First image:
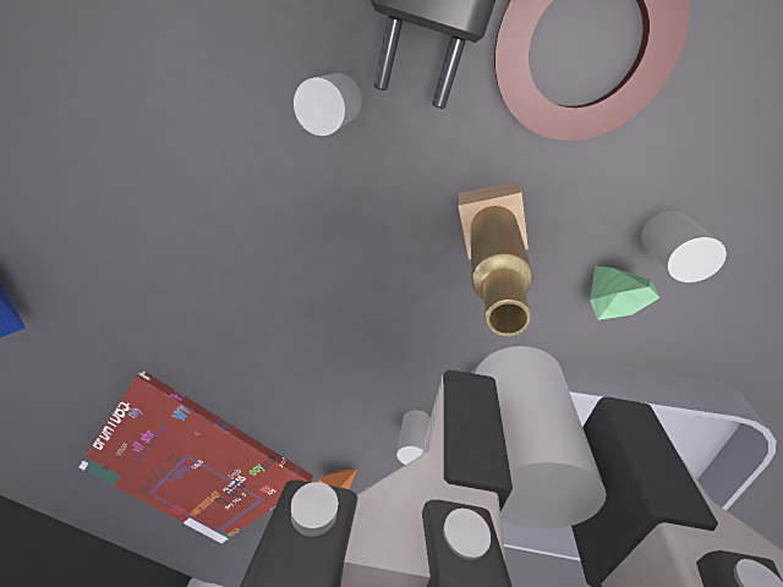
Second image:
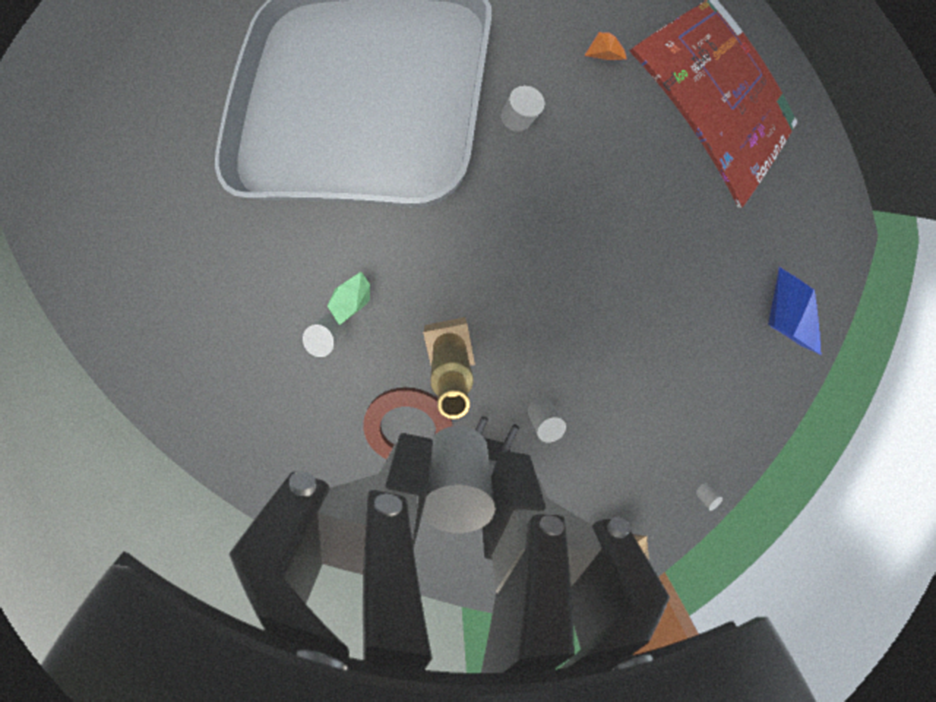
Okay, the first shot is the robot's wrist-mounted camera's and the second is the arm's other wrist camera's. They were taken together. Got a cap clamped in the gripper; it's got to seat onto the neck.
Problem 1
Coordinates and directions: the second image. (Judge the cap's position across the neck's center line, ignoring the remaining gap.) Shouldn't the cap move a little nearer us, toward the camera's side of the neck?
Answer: Yes
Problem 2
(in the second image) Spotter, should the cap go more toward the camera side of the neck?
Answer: Yes
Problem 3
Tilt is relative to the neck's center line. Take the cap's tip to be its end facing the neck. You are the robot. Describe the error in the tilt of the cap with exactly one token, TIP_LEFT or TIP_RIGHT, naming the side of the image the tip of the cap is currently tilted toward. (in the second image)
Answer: TIP_RIGHT
